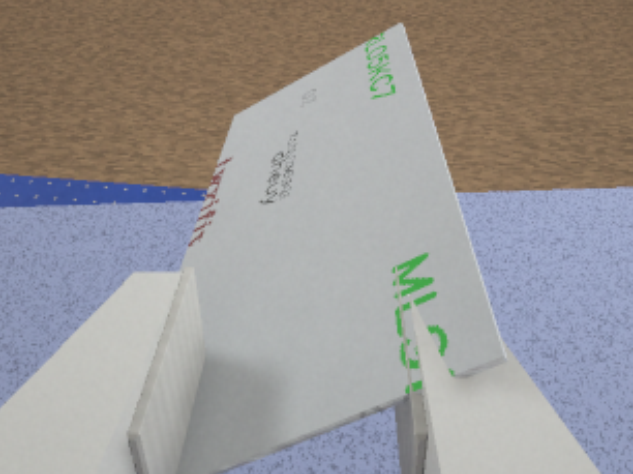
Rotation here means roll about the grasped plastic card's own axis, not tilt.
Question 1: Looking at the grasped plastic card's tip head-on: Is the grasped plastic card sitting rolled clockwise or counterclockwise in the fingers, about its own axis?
clockwise
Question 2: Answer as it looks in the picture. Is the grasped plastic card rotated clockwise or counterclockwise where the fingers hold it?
counterclockwise
